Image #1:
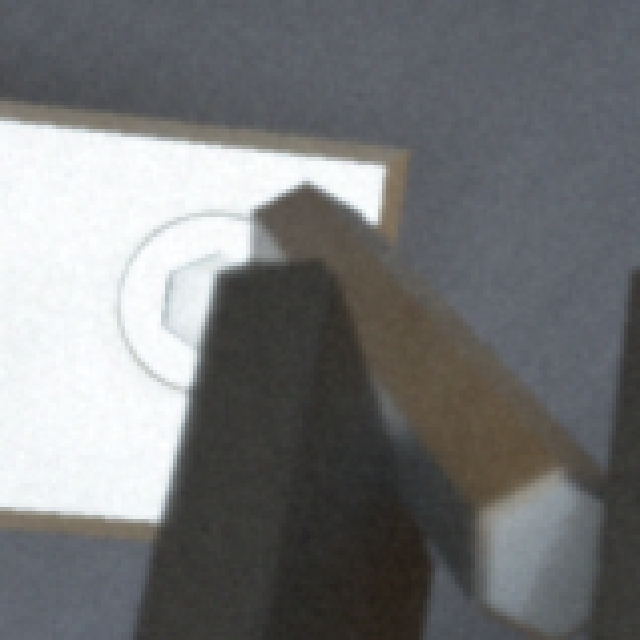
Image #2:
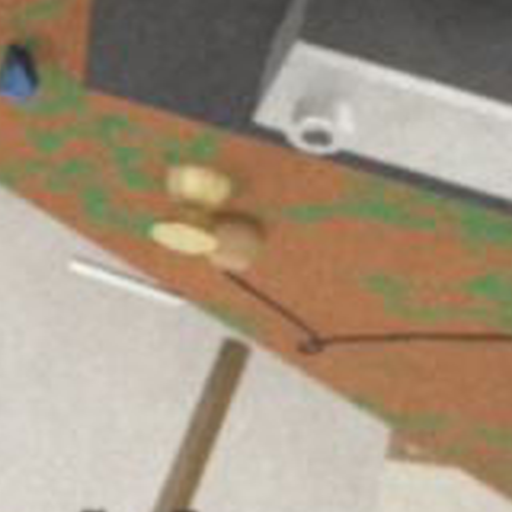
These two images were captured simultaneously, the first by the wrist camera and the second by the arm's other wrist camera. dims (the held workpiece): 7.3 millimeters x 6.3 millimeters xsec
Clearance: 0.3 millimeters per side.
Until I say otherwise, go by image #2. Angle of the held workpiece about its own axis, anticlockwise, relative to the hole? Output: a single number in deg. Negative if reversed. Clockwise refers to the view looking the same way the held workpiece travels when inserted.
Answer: 6

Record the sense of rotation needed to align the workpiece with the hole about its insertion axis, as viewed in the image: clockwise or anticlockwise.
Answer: clockwise

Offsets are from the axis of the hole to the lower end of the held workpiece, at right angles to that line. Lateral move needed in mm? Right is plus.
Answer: 6.7 mm

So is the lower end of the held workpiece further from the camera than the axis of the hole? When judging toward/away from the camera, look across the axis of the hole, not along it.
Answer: Yes

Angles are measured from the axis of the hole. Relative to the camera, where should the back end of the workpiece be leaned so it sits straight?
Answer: Away from the camera

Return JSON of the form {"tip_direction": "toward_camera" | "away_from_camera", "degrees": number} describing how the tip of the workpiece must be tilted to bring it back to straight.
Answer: {"tip_direction": "toward_camera", "degrees": 14}
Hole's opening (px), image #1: [212, 304]
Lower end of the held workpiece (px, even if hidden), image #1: [303, 239]
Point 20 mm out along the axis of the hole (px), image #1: [203, 302]
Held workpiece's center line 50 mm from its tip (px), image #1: [484, 467]
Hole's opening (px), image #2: [316, 137]
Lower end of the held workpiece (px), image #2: [237, 345]
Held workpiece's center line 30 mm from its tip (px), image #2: [186, 471]
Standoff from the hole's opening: 49.6 mm
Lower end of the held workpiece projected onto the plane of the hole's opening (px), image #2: [285, 138]
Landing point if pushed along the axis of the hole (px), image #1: [303, 257]
